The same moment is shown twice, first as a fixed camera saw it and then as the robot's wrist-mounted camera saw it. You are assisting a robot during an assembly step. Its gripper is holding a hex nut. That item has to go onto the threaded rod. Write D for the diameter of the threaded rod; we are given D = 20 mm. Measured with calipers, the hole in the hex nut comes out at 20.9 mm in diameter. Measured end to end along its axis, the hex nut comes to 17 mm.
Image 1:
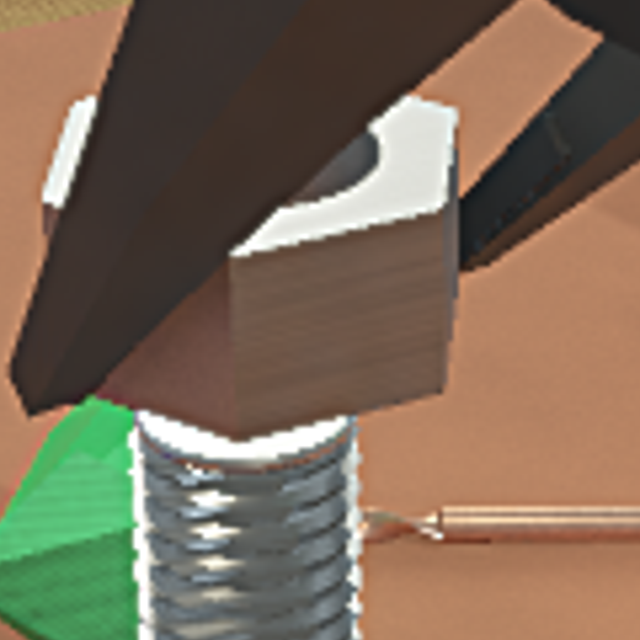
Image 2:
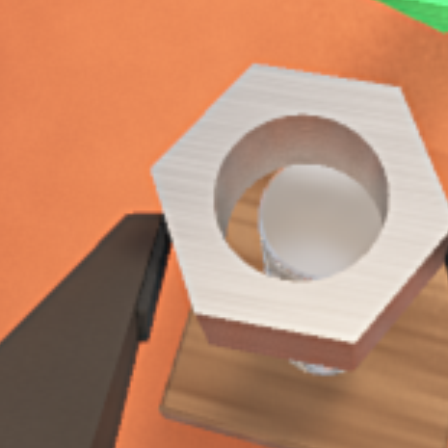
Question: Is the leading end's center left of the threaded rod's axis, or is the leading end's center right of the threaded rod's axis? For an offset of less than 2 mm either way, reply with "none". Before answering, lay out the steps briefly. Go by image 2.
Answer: Leading end at x=305, y=238, threaded rod at x=325, y=213
Gap along the axis ≈ 10.5 mm
Pushed straight on, it lands at x=306, y=260
Its miss has a component of 20.2 px left
Scale that way ≈ 7.09 px/mm
Offset = 20.2 / 7.09 = 2.8 mm
So: Left
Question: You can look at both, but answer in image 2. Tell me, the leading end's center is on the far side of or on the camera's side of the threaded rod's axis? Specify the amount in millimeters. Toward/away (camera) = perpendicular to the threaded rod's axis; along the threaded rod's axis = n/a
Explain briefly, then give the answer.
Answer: Image 2: leading end at x=305, y=238, threaded rod at x=325, y=213
Image 1: leading end at x=261, y=337, threaded rod at x=244, y=405
Let g be the gap along the axis, d the offset away from image 2's camera, and s the offset to the right in image 2
s ≈ -2.8 mm
In image 2 it looks -3.2 mm out along the axis: 0.31 g + 0.95 d + 0.03 s = -3.2
In image 1 it looks 5.7 mm out along the axis: 0.87 g + 0.4 d + 0.28 s = 5.7
Solving: g = 10.5 mm, d = -6.7 mm
So: Camera's side, 6.7 mm
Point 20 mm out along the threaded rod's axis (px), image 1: x=239, y=197
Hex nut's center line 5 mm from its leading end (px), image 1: x=259, y=284
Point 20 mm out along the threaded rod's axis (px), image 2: x=326, y=164
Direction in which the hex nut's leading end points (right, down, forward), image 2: [0.03, 0.42, 0.91]
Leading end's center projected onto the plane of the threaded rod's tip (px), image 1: x=263, y=446
